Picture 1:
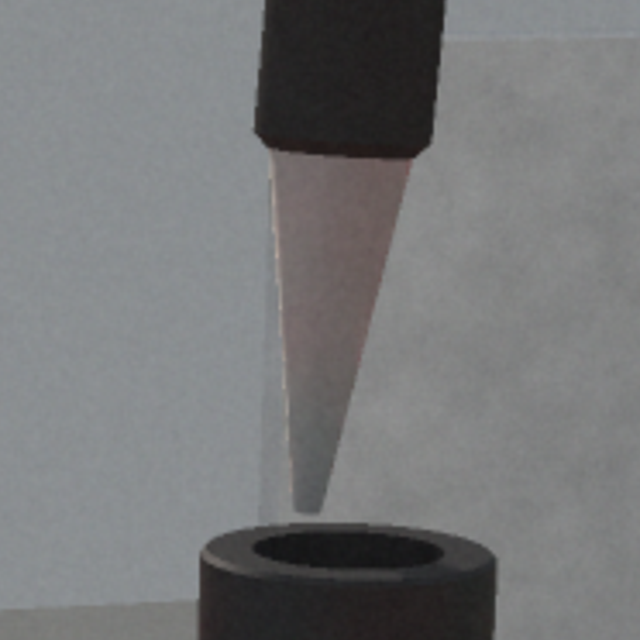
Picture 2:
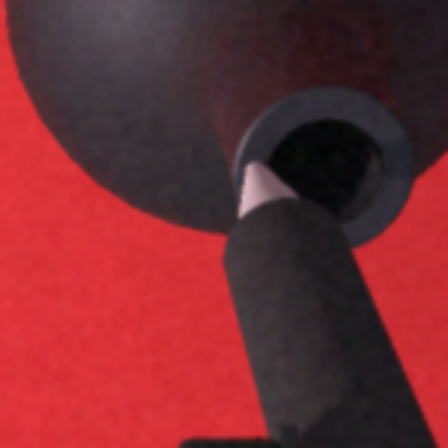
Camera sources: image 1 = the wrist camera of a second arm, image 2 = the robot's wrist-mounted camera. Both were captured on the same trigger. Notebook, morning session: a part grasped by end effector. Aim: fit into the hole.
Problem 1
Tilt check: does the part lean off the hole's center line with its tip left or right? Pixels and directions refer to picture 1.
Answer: Left
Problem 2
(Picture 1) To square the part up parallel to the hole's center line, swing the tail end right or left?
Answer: Left
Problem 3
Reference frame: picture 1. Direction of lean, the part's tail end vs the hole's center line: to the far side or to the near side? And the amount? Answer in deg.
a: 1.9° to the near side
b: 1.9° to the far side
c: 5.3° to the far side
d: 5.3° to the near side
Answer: b
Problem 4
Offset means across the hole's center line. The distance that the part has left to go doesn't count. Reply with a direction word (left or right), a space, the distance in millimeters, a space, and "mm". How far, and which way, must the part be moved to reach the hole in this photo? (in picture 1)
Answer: right 2.8 mm
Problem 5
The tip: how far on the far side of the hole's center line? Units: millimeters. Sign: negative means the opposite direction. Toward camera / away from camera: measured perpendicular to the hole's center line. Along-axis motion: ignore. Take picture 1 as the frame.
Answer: 7.1
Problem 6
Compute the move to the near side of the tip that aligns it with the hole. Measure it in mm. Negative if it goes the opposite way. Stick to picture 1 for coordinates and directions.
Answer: 7.1
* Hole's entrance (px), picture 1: [348, 550]
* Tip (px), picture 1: [306, 511]
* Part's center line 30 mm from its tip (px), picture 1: [348, 71]
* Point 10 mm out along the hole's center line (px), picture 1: [353, 402]
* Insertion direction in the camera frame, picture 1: [0.00, 0.97, 0.23]
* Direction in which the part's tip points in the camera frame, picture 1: [-0.06, 0.98, 0.21]
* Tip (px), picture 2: [255, 170]
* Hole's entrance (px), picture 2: [325, 174]
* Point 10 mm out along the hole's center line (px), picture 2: [338, 211]
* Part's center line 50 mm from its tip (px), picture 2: [322, 361]
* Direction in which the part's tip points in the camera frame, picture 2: [-0.01, -0.36, 0.93]
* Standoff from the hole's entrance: 1.1 mm
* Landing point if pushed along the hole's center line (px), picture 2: [254, 166]
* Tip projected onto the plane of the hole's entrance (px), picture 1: [306, 528]
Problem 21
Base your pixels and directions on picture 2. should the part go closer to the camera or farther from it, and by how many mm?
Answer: farther from the camera, 3.5 mm
